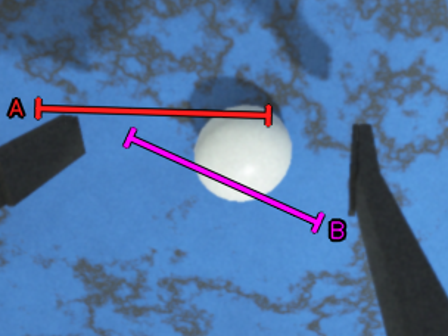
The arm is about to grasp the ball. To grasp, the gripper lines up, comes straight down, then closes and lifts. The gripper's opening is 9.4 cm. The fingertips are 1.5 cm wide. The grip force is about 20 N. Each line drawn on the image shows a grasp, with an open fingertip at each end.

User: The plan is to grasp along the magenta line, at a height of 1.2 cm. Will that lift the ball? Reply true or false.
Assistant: false
